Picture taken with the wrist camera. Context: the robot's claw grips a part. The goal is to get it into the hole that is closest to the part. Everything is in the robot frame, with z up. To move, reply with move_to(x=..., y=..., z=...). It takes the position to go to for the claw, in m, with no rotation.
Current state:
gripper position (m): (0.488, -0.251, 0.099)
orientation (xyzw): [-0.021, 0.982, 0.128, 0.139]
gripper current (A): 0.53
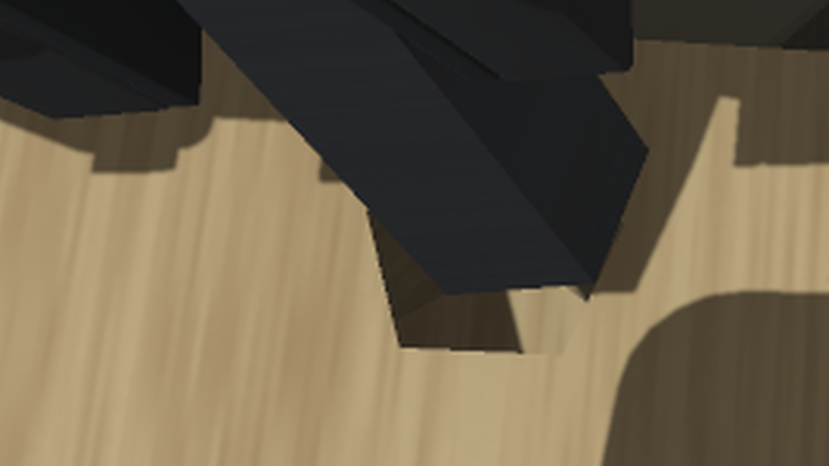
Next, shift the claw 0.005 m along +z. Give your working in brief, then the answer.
Now at (0.488, -0.251, 0.099)
Move by (0.000, 0.000, 0.005)
x: 0.488 + 0.000 = 0.488
y: -0.251 + 0.000 = -0.251
z: 0.099 + 0.005 = 0.104
Answer: move_to(x=0.488, y=-0.251, z=0.104)
